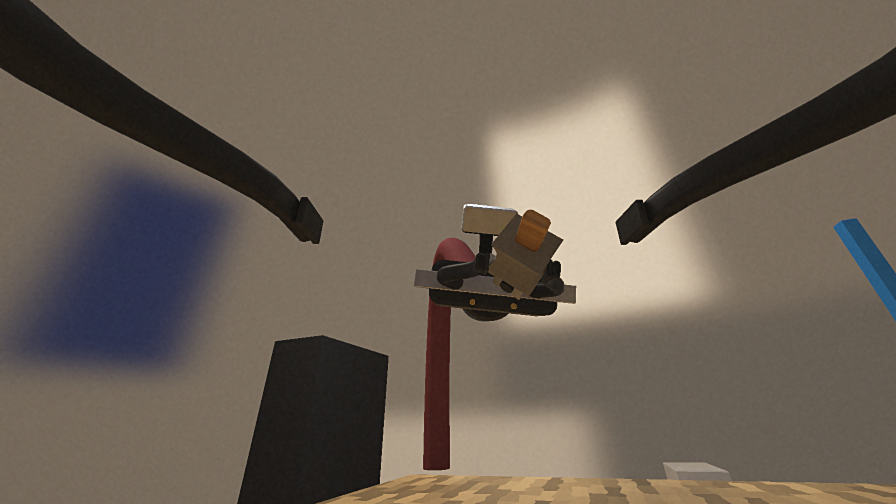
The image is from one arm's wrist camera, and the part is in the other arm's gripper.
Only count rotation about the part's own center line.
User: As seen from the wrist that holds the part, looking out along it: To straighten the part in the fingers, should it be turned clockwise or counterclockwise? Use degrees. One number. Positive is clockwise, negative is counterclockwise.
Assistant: 31
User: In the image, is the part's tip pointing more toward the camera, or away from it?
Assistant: toward
